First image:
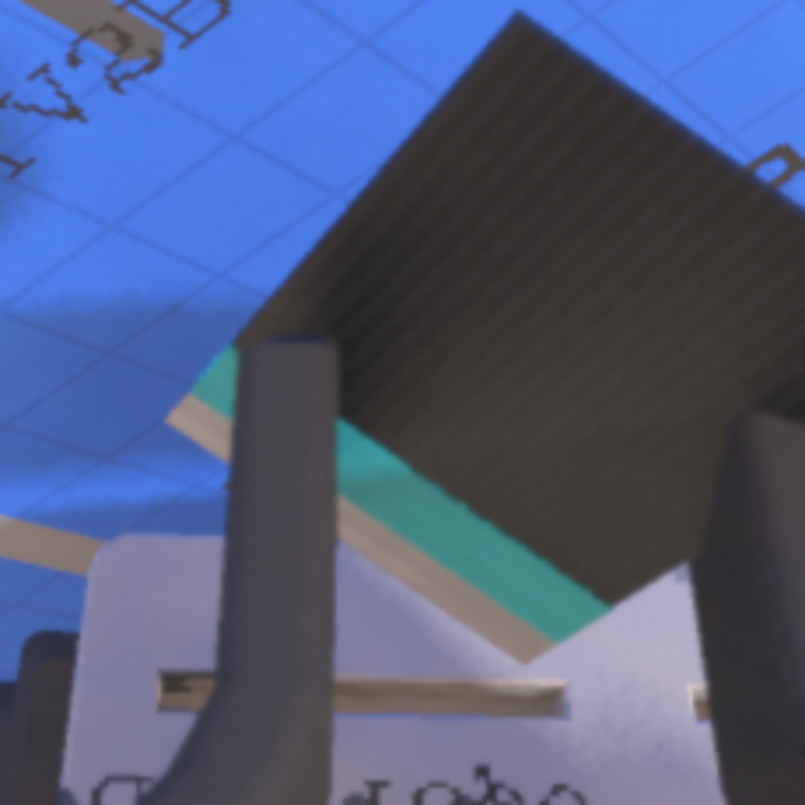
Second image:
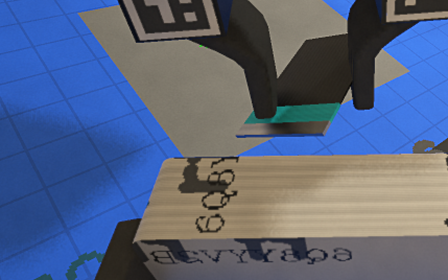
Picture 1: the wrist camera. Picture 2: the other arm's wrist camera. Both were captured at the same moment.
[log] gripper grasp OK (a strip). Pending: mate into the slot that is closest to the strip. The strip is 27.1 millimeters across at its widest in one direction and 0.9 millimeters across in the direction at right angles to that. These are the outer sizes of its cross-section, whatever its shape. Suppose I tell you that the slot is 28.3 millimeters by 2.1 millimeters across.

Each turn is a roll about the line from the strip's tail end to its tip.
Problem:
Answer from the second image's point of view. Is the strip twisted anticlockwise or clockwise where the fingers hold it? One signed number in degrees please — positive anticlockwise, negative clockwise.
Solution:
23
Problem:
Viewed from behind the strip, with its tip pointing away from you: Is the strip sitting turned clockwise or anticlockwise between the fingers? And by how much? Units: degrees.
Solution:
Clockwise, 23 deg
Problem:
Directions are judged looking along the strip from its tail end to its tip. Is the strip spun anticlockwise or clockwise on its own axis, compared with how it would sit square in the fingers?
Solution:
Clockwise
